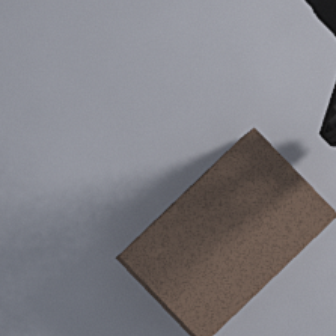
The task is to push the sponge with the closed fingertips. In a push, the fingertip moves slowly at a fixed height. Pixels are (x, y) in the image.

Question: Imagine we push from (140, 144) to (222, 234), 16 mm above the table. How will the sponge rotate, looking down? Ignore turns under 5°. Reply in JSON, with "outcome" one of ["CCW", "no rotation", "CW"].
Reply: {"outcome": "no rotation"}
